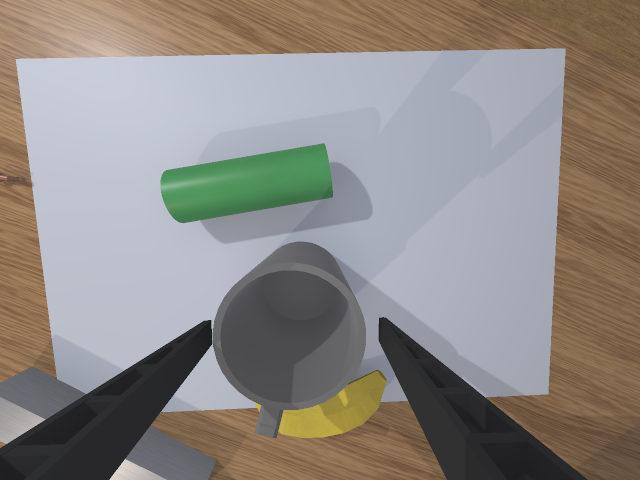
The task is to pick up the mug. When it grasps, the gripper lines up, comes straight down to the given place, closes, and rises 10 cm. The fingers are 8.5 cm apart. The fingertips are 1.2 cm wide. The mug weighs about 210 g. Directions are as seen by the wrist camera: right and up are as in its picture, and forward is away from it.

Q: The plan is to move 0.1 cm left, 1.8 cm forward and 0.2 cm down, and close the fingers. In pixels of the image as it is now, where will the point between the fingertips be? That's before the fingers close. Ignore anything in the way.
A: (297, 323)

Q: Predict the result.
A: It's held firmly, and lifts cleanly.
